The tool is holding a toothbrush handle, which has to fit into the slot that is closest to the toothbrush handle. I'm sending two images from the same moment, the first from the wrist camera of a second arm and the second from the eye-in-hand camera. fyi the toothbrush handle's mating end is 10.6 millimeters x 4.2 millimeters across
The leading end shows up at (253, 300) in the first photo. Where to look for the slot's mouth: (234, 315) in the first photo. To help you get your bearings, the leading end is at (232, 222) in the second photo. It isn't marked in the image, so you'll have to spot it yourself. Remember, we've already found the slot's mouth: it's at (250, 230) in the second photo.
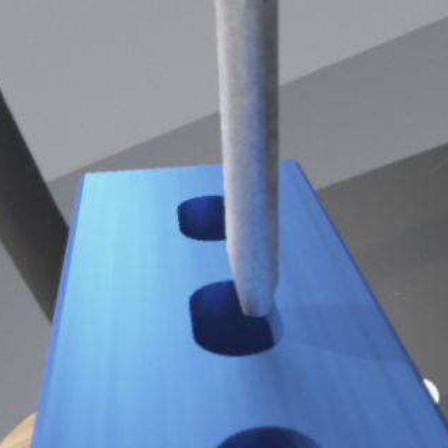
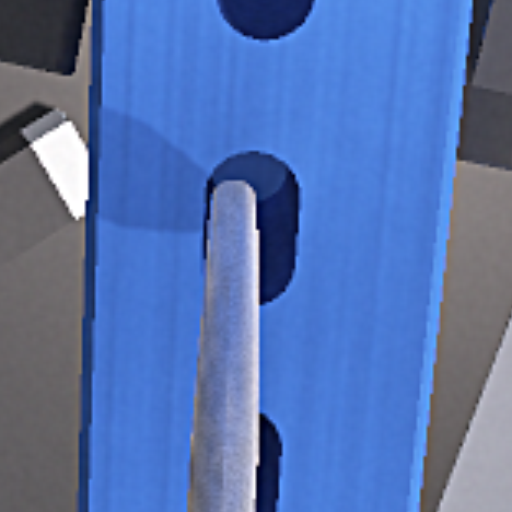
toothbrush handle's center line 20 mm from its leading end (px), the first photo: (247, 90)
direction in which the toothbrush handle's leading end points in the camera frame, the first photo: [0.03, 0.84, 0.55]
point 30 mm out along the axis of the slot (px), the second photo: (250, 345)
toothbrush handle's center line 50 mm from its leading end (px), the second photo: (222, 450)
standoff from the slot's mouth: 2.3 mm
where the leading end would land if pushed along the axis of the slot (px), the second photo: (232, 215)
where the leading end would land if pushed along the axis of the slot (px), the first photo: (253, 320)
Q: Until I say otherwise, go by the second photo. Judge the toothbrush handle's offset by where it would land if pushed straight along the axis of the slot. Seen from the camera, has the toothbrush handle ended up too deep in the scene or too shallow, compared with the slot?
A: Too shallow
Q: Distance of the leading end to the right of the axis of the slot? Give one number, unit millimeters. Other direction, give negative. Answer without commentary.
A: -1.7
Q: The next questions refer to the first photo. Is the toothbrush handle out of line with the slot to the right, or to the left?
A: right
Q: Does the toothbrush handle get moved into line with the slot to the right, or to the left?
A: left
